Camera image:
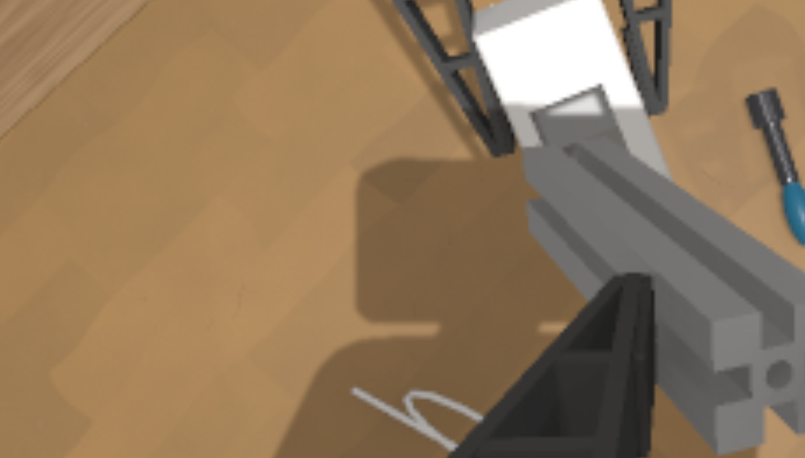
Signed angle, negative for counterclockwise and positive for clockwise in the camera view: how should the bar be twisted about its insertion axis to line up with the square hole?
-19°
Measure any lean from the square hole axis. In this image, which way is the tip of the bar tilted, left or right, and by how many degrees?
Left, 12 degrees
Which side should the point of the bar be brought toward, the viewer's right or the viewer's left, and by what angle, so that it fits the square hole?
The viewer's right, 12°
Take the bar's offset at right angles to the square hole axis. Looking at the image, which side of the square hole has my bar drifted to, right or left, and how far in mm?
Left, 4.6 mm
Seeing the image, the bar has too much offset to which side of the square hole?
The left
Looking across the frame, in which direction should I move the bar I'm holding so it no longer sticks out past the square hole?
To the right.
